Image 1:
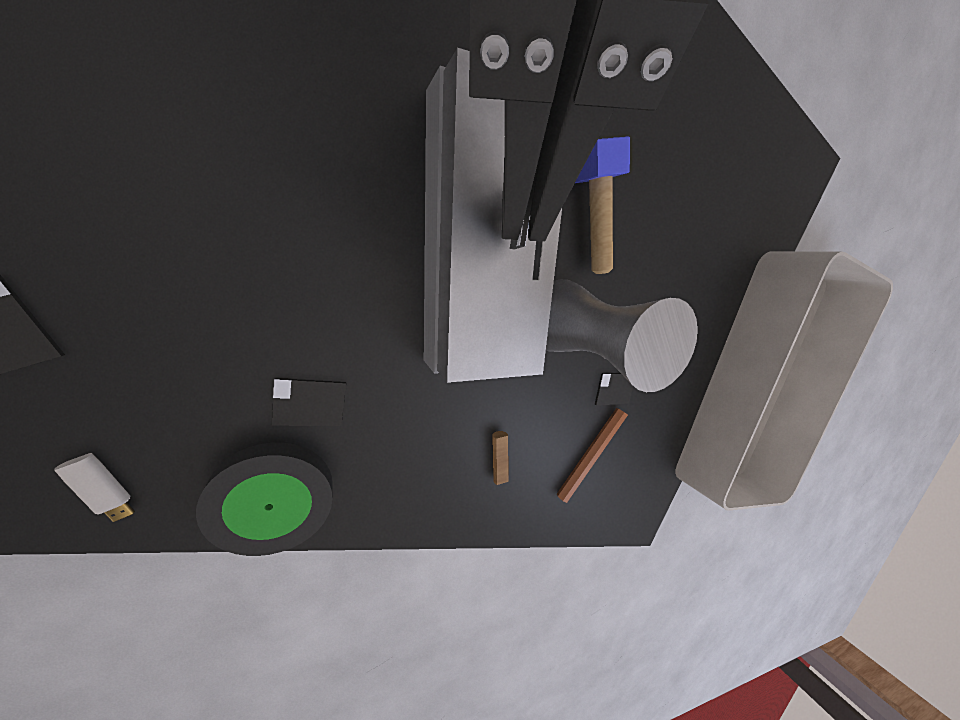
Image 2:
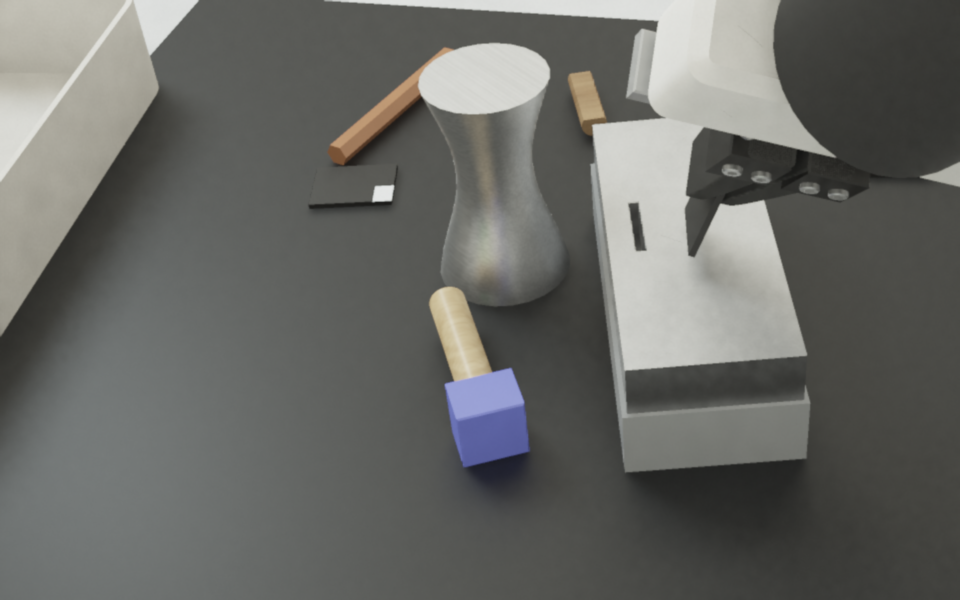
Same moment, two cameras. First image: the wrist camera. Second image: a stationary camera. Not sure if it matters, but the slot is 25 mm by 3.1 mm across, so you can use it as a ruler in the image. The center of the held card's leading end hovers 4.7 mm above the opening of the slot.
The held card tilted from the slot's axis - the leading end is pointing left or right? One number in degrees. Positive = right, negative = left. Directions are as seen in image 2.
-21

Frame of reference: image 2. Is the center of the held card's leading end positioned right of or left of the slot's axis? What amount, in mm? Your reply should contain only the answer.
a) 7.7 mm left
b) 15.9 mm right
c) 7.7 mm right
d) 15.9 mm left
b

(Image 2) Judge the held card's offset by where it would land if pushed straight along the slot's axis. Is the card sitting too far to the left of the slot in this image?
No

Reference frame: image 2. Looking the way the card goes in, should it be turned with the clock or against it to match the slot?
Against it

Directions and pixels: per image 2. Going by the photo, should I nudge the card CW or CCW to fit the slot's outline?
Nudge it 5° CCW.

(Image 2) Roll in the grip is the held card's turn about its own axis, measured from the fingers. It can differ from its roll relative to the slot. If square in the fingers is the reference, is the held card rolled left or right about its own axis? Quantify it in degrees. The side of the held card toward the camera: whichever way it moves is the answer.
5° left

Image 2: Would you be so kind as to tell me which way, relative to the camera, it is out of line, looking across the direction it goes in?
Toward the camera

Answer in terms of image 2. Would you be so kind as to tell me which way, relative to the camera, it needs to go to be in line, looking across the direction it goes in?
Away from the camera
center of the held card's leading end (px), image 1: (516, 218)
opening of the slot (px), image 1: (538, 251)
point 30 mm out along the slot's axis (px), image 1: (581, 251)
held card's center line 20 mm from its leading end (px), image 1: (523, 211)
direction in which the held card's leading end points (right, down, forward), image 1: [-0.02, -0.28, 0.96]
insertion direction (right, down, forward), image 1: [-0.38, -0.28, 0.88]
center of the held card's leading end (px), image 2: (689, 233)
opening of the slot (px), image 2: (637, 225)
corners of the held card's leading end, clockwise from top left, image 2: (684, 209), (690, 210), (694, 258), (687, 256)
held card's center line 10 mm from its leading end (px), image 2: (701, 207)
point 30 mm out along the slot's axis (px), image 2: (634, 146)
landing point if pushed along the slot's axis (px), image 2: (689, 245)
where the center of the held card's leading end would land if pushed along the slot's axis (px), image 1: (511, 219)

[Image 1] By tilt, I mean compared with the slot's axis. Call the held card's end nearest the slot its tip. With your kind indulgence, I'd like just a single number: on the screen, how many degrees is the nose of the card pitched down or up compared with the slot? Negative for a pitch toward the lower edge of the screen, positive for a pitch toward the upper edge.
-3°

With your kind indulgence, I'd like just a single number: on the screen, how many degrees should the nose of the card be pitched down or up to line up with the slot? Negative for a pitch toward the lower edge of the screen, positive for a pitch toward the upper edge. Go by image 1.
+3°

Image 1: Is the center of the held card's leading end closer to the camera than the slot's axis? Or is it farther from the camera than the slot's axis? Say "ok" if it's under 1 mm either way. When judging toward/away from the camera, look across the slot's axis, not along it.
closer

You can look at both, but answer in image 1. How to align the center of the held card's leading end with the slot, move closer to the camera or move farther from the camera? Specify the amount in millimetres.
13.0 mm farther
